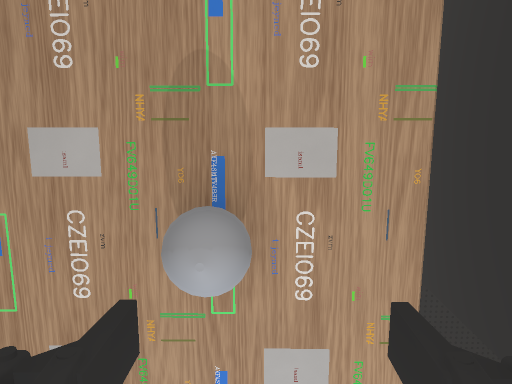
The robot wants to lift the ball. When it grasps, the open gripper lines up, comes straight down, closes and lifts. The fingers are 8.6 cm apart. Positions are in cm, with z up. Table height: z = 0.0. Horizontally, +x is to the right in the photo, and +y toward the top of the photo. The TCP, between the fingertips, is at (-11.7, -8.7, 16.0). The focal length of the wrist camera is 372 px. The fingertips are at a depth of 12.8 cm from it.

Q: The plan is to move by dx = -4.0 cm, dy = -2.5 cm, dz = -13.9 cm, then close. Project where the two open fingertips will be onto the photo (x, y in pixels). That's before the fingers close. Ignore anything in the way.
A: (149, 258) and (267, 259)

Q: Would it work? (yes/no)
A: yes

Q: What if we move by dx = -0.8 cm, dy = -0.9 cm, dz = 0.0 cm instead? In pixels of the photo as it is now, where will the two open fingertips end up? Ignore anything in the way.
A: (116, 349) and (363, 352)

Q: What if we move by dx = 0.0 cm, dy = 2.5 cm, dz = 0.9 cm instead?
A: (124, 269) and (404, 271)
